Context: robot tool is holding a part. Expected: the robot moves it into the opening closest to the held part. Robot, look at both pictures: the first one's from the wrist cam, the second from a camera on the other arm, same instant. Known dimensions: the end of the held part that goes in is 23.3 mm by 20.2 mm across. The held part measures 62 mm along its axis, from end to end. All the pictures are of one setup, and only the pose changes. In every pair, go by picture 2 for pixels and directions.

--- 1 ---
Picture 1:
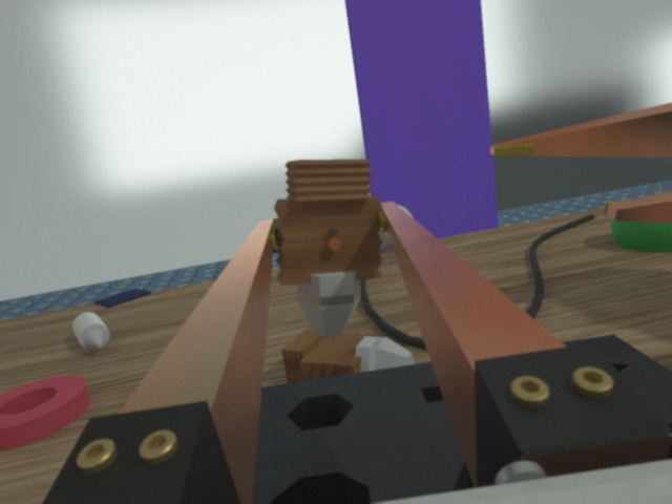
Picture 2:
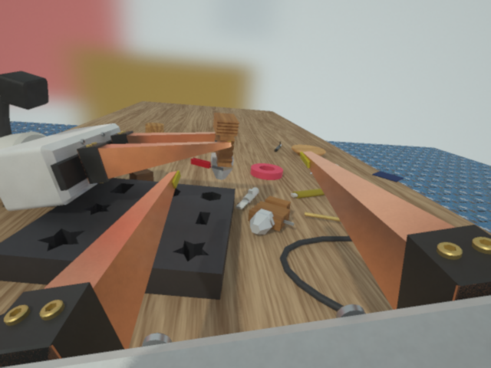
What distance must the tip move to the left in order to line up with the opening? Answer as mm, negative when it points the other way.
8.6
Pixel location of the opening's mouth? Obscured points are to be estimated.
[211, 196]
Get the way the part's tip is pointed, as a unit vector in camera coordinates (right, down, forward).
[-0.13, 0.87, 0.48]

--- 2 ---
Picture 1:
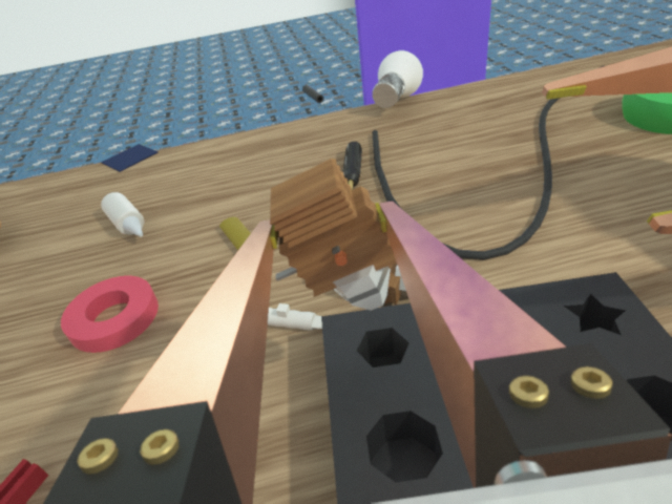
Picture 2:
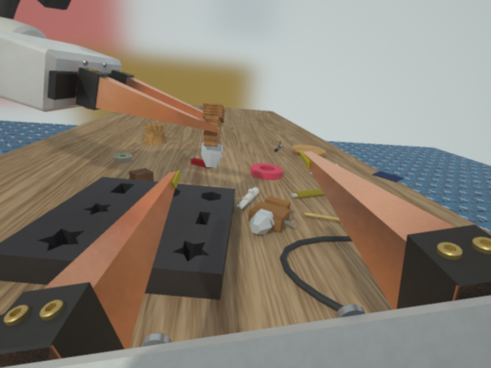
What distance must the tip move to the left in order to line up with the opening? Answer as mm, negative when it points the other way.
-1.1
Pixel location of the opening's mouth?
[211, 196]
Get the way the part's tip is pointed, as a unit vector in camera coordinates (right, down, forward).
[-0.06, 1.00, 0.03]

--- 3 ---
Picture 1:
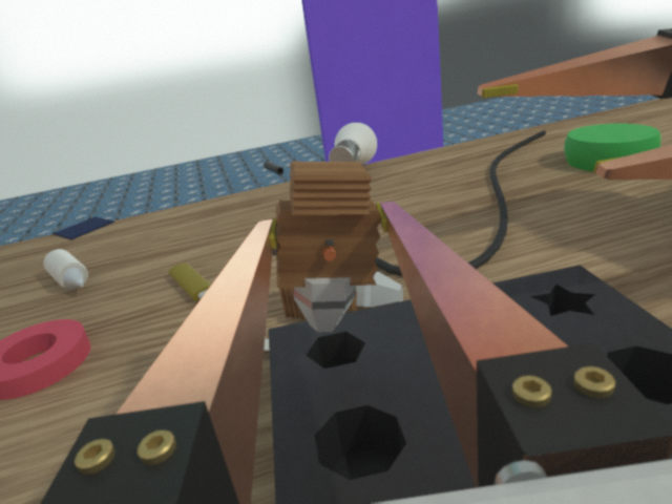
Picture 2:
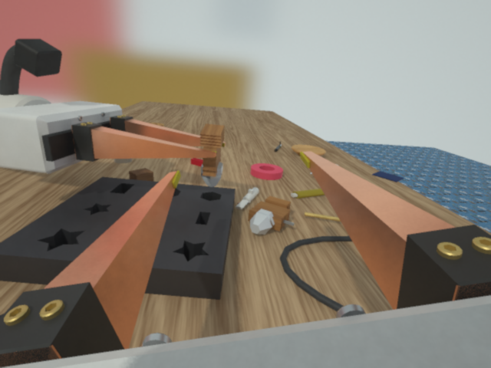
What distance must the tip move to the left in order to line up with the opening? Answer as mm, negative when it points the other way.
0.3
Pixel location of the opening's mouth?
[211, 196]
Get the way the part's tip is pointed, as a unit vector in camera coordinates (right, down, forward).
[-0.08, 0.85, 0.52]

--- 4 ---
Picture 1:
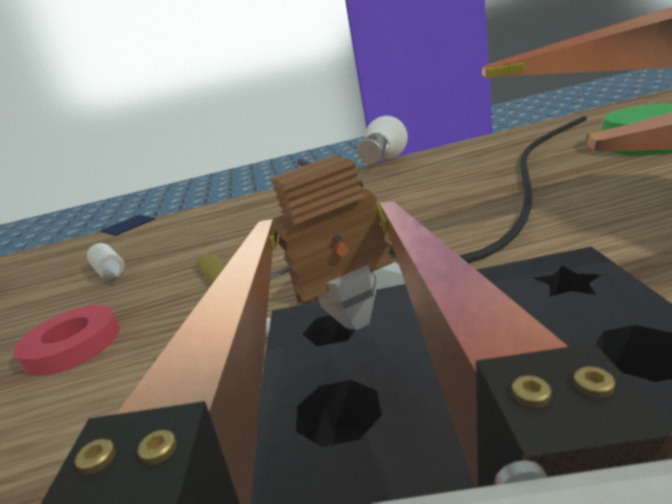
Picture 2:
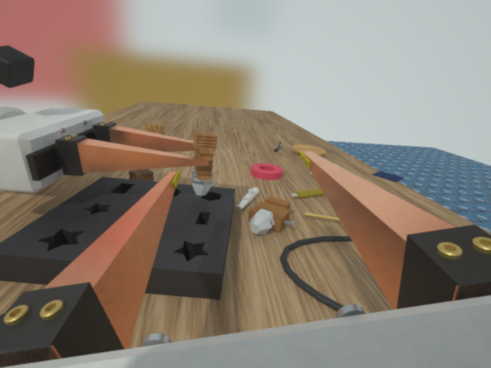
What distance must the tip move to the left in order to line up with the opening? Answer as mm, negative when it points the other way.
-10.7
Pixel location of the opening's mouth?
[211, 196]
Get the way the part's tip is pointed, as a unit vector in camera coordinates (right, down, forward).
[-0.12, 0.95, 0.28]

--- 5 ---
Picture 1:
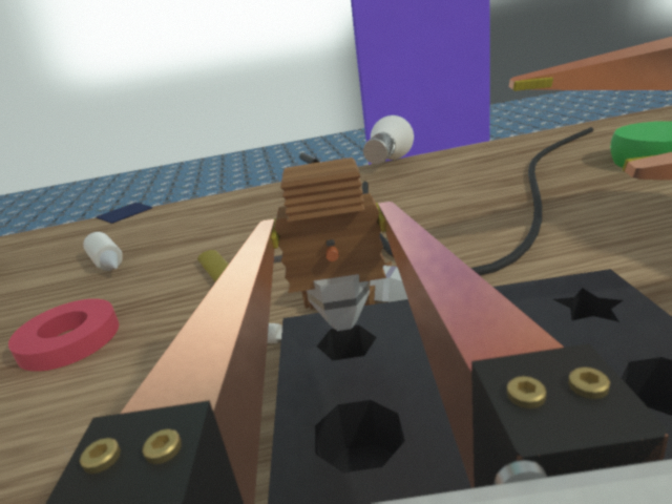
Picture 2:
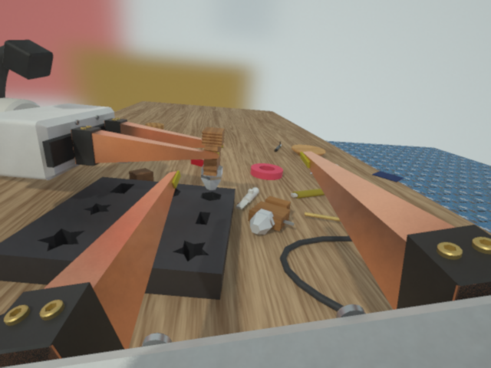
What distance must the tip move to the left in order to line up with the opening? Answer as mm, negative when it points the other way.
0.0
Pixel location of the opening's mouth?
[211, 196]
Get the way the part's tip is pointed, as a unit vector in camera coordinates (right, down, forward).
[-0.09, 0.93, 0.36]

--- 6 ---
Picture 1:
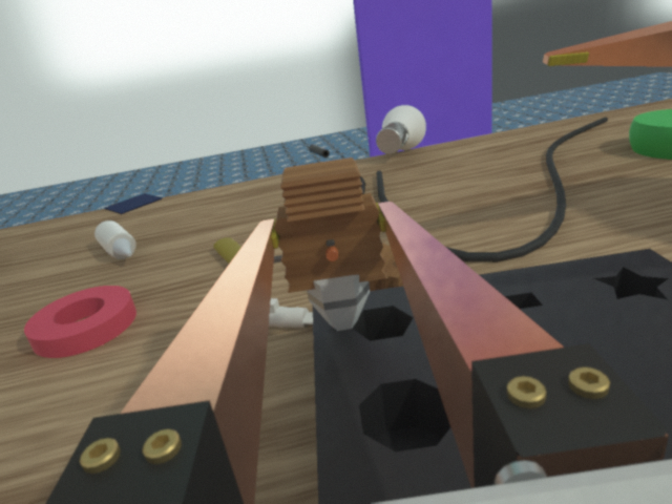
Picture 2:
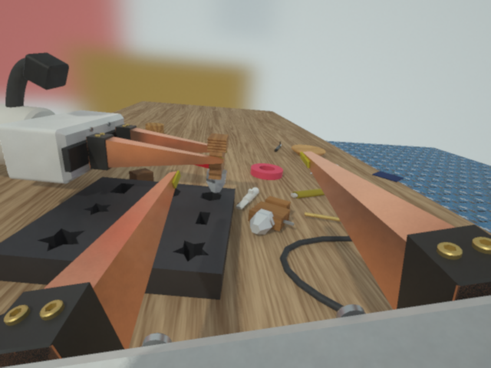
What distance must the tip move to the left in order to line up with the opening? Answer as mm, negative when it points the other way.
5.0
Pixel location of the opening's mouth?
[211, 196]
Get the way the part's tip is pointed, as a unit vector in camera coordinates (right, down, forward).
[-0.09, 0.93, 0.36]
